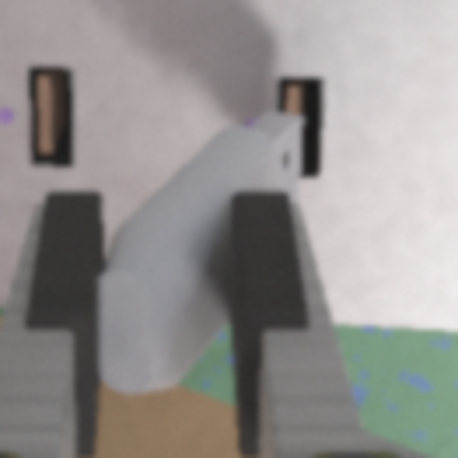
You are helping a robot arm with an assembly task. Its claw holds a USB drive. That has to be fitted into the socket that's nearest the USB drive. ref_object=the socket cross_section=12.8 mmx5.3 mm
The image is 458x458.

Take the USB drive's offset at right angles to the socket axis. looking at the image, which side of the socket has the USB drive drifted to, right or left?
left

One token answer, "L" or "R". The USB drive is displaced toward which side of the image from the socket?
L

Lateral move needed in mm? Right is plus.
1.5 mm

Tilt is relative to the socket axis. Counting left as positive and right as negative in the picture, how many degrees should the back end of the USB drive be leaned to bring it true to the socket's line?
-15.7°

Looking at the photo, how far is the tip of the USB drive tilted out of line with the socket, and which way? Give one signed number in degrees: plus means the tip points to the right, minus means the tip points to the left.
15.7°

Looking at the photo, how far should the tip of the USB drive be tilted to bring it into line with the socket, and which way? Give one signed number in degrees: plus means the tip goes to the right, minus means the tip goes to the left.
-15.7°

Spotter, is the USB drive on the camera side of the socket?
No

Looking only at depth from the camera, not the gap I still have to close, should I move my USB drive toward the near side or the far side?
Toward the near side.

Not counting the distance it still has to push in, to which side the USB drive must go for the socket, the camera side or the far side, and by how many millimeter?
To the camera side, 1.5 mm.
